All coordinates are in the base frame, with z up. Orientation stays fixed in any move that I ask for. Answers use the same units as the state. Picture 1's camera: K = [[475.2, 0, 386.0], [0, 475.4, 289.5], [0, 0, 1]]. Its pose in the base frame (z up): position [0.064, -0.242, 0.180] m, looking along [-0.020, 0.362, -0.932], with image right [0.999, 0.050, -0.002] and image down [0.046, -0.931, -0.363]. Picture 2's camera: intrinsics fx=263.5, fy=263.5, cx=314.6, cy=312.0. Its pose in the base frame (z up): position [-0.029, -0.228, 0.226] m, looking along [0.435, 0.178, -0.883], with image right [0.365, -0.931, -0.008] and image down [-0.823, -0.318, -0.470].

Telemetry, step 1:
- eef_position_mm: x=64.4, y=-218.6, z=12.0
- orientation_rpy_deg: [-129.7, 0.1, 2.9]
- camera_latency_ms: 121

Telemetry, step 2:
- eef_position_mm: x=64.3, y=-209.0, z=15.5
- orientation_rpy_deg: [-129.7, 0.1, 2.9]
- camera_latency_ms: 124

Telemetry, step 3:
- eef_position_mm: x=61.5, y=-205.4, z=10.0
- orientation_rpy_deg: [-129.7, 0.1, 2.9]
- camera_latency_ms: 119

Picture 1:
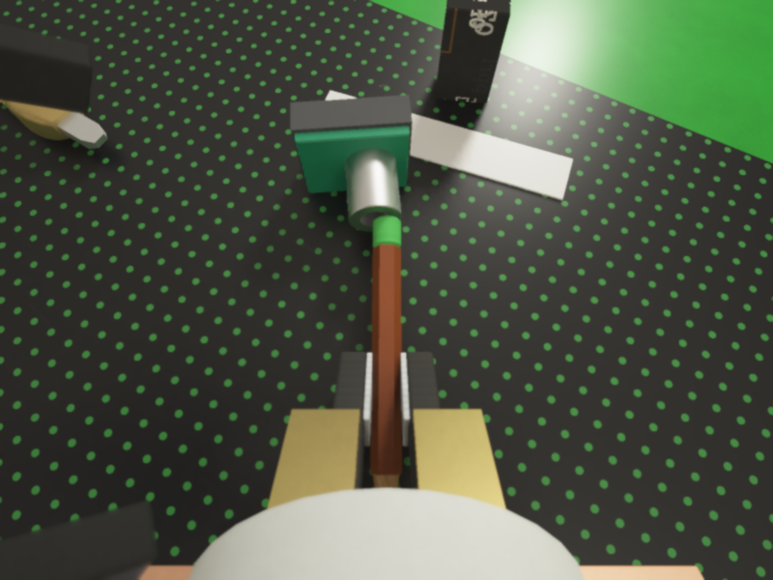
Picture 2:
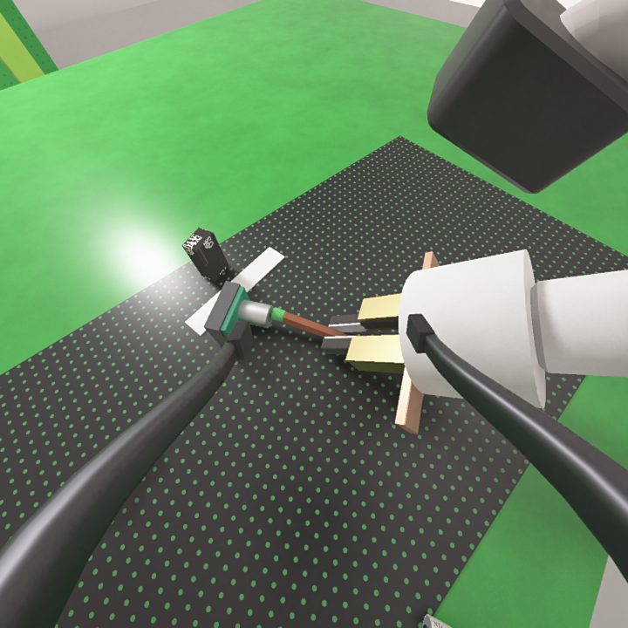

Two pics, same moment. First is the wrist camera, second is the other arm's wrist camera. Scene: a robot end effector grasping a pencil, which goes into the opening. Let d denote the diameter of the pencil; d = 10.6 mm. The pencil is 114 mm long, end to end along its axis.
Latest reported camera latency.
119 ms
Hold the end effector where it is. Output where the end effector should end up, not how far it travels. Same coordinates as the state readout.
x=61.5, y=-205.4, z=10.0
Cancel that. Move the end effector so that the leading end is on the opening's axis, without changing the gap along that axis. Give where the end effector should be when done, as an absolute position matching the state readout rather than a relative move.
x=57.1, y=-206.0, z=9.6
